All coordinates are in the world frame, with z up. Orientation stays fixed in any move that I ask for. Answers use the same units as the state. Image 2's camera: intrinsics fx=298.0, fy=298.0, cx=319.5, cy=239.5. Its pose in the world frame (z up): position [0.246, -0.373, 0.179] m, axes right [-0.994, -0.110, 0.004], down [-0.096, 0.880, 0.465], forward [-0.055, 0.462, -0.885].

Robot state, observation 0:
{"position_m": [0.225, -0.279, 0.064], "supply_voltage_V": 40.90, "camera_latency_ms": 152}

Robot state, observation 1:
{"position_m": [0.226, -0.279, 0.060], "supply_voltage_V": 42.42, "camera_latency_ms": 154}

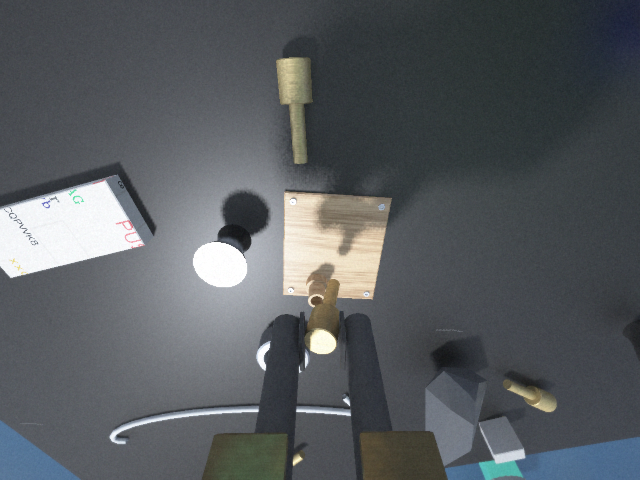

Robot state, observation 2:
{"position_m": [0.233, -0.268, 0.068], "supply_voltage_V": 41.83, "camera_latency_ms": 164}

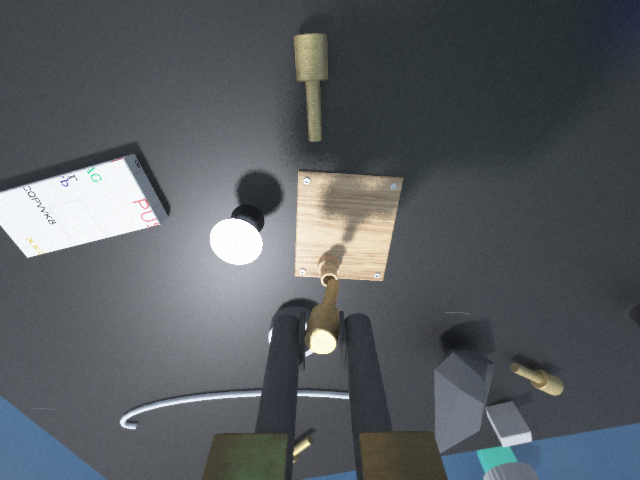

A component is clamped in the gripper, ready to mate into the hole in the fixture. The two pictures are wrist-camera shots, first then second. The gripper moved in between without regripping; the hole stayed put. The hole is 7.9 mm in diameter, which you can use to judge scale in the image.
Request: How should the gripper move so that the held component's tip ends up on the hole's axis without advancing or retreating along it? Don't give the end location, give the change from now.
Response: [0.002, 0.004, 0.000]
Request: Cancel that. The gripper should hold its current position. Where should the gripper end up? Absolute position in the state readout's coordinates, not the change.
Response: [0.233, -0.268, 0.068]
